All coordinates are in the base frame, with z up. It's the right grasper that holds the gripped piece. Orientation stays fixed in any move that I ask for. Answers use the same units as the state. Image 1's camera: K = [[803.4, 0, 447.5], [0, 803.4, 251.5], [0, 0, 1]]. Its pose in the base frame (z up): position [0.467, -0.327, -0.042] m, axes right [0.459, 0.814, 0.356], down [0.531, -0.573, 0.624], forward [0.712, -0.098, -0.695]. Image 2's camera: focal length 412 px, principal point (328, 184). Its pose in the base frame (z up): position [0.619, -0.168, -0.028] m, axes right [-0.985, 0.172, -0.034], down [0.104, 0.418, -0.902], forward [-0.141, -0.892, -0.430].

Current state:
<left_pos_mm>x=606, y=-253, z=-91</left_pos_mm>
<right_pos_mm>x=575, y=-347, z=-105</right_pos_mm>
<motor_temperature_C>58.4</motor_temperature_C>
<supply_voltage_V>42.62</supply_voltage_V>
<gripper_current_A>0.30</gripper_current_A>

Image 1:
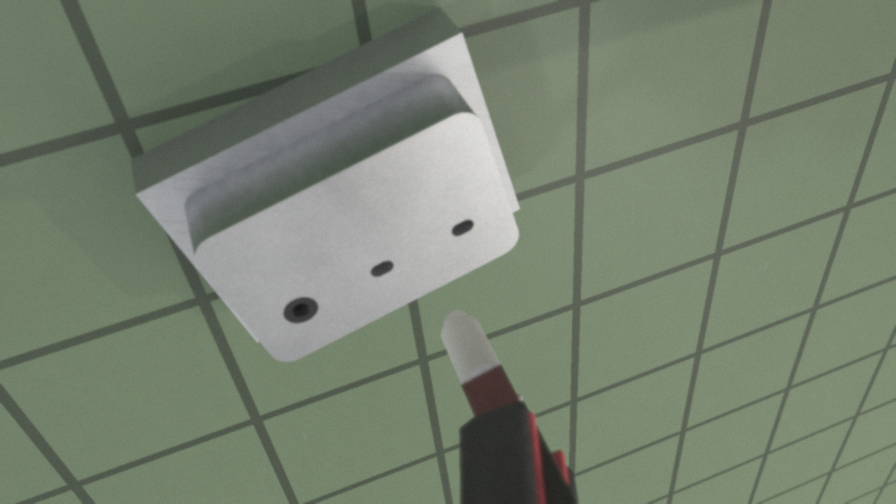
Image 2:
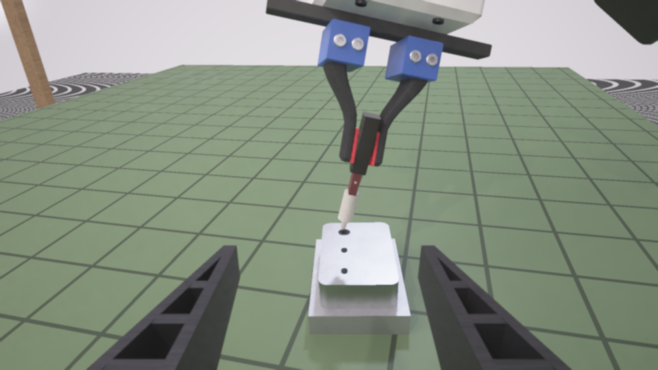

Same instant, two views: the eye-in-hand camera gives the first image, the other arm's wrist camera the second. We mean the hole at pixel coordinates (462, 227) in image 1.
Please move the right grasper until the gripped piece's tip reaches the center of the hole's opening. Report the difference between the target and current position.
x=2, y=10, z=-20
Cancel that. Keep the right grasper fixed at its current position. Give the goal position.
x=575, y=-347, z=-105
